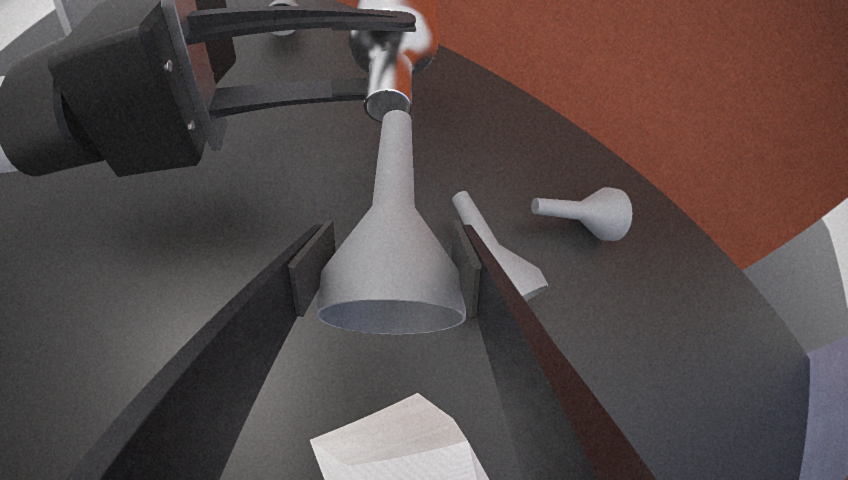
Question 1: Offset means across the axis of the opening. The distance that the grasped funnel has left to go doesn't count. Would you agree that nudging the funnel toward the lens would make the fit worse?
Yes
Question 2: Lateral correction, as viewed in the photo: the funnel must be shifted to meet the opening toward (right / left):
Left
